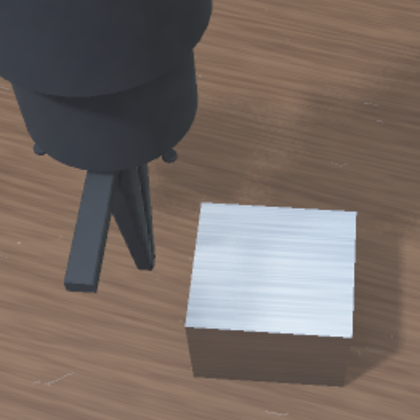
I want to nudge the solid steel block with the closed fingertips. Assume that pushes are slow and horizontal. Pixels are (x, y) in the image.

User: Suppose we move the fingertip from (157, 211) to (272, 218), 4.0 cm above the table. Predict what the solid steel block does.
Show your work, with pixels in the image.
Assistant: In the image, it goes mostly right.
The center of mass is at (273, 296). Projected to the push's height, it's at (273, 277).
The push's line passes above the center of mass.
Pushing right, above the center of mass, turns it clockwise.
Answer: It slides, and turns clockwise by about 30° (seen from above).
